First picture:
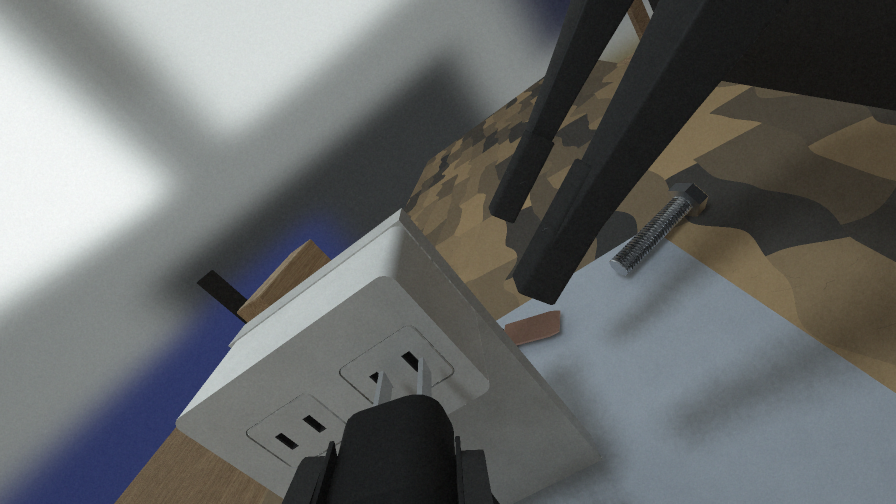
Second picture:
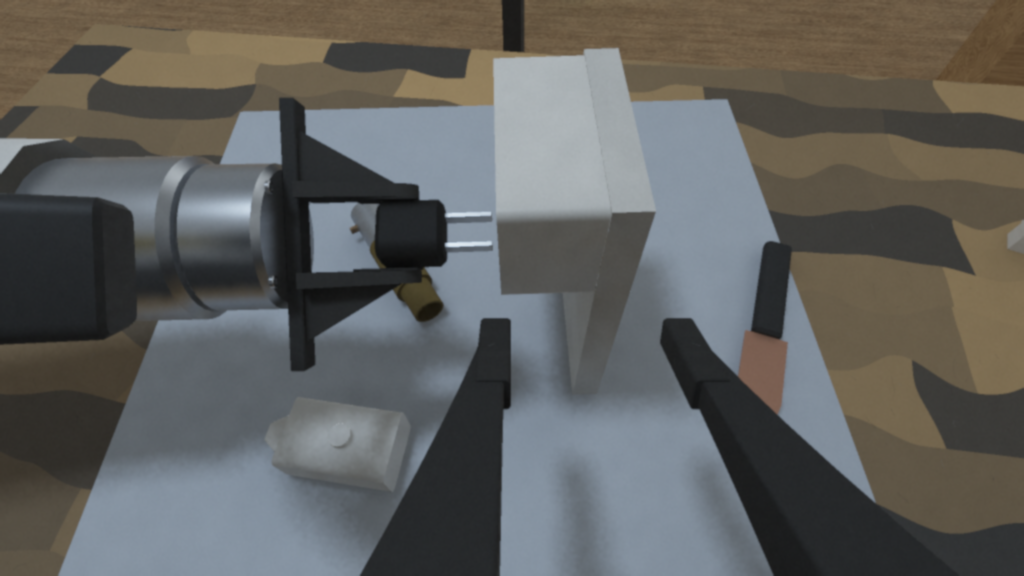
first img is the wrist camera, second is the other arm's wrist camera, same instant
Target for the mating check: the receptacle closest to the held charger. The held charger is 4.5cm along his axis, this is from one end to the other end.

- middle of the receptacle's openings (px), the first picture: x=397, y=371
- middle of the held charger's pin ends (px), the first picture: x=405, y=371
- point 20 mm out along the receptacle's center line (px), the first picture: x=390, y=426
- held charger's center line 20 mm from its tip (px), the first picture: x=400, y=427
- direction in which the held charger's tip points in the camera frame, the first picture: [-0.04, -0.40, 0.92]
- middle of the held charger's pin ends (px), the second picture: x=492, y=231
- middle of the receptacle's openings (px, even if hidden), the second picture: x=498, y=224
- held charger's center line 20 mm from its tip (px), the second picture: x=442, y=233
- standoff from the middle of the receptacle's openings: 2.5 mm
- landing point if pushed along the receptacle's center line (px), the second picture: x=498, y=231
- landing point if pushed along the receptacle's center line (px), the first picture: x=405, y=365
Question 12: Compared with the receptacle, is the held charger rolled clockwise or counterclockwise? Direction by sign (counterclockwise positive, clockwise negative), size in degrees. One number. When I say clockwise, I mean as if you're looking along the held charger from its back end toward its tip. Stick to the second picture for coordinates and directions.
-15
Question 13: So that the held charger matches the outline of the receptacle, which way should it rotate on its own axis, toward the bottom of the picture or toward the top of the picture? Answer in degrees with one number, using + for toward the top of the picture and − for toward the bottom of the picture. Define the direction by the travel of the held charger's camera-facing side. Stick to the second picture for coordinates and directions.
15
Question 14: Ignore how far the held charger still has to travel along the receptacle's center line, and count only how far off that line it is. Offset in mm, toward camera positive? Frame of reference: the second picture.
2.5 mm
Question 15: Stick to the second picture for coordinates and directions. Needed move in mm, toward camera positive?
-2.5 mm
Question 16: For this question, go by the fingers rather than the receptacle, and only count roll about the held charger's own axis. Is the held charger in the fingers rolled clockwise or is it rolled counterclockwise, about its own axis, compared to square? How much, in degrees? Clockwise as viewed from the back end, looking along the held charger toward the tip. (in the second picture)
counterclockwise, 20°
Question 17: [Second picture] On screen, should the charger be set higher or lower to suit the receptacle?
higher
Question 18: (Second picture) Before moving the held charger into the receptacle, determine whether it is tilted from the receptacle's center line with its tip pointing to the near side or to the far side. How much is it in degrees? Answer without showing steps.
0°
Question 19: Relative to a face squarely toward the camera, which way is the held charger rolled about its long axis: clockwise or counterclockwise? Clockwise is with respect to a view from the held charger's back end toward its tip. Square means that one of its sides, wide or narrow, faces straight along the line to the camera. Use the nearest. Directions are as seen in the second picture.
counterclockwise
